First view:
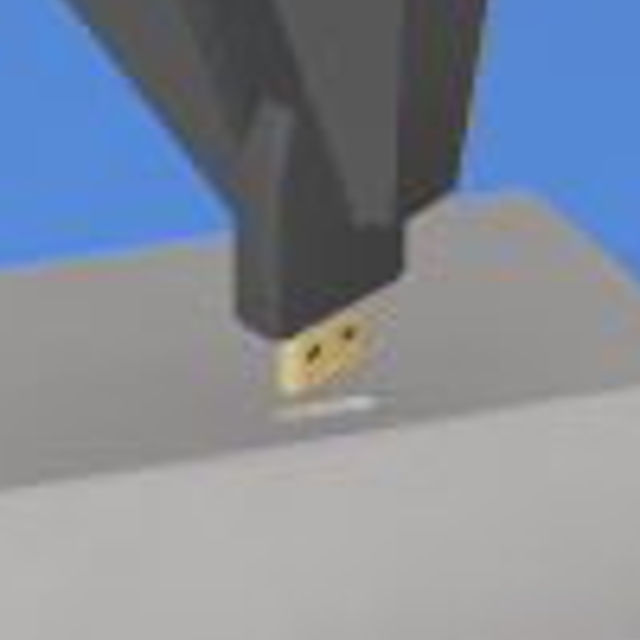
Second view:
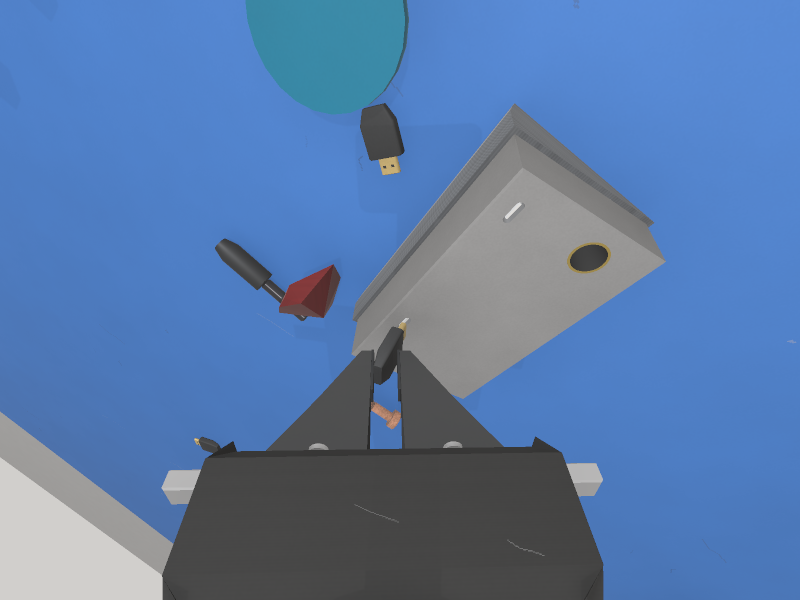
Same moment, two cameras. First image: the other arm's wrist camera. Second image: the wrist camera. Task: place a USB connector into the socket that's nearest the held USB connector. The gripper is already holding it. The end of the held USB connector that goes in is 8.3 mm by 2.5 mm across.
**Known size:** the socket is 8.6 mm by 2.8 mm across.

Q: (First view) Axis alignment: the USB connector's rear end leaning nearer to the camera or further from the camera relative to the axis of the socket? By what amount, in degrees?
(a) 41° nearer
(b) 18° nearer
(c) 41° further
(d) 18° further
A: b
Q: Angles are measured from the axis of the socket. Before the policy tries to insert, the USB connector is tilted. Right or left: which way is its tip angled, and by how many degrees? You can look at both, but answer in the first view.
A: Left, 5 degrees
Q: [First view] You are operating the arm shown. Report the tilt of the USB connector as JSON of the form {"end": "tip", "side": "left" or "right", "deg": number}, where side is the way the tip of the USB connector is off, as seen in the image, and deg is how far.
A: {"end": "tip", "side": "left", "deg": 5}
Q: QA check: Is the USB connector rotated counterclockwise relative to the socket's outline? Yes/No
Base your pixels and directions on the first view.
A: Yes
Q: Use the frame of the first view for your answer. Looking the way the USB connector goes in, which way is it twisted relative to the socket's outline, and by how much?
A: Counterclockwise, 30°
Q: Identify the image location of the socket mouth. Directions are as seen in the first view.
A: (323, 408)
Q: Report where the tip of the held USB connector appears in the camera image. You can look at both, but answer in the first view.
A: (320, 371)
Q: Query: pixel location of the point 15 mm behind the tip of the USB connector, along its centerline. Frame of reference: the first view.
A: (320, 210)
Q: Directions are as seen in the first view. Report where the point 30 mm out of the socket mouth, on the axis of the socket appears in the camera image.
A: (284, 32)
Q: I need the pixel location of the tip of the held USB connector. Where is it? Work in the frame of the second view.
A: (403, 329)
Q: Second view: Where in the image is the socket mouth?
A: (403, 323)
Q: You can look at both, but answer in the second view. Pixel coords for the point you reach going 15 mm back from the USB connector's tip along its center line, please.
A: (389, 354)
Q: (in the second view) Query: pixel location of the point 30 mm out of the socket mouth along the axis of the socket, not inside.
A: (398, 387)
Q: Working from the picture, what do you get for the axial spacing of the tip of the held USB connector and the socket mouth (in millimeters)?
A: 3.0
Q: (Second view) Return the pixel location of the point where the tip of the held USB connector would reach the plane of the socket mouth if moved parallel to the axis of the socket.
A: (403, 323)
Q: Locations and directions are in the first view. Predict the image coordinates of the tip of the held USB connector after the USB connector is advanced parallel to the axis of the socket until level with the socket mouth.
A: (324, 408)
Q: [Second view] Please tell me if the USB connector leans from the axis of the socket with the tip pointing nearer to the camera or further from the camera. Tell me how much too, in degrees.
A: 8° further
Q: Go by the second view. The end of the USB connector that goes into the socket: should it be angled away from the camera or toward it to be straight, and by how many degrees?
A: Toward the camera, 8°
